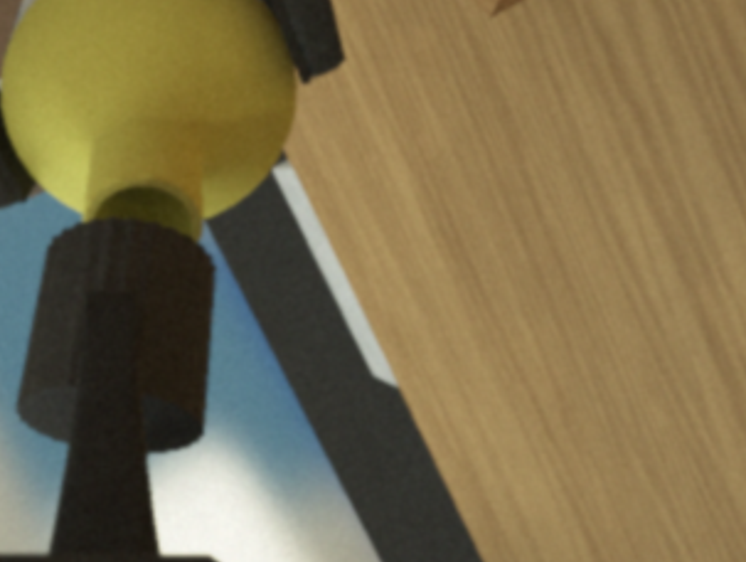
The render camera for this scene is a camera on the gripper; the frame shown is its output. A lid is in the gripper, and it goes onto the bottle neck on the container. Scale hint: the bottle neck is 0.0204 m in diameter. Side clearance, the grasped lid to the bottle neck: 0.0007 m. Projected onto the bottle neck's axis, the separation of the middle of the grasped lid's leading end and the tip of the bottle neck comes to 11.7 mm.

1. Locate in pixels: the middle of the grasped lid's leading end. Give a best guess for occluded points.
(130, 266)
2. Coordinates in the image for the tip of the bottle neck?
(142, 226)
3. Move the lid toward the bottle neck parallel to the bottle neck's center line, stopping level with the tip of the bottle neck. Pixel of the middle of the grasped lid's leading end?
(133, 219)
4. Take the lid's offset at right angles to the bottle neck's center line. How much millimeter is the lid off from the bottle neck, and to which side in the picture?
1.6 mm to the left
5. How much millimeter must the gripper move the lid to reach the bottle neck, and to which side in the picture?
1.6 mm to the right
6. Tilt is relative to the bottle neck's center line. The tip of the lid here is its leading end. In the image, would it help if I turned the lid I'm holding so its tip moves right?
No
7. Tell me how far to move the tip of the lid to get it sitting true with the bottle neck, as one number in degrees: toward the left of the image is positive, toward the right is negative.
4°
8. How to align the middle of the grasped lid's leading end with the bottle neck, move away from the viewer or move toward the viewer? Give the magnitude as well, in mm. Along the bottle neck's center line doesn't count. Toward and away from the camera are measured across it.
Away, 1.4 mm
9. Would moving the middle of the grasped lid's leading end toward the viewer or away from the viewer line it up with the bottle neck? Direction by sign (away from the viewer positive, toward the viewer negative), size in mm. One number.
1.4
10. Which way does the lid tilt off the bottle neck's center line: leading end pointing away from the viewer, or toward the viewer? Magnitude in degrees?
Toward, 17°
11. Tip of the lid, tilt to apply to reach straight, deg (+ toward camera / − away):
-17°
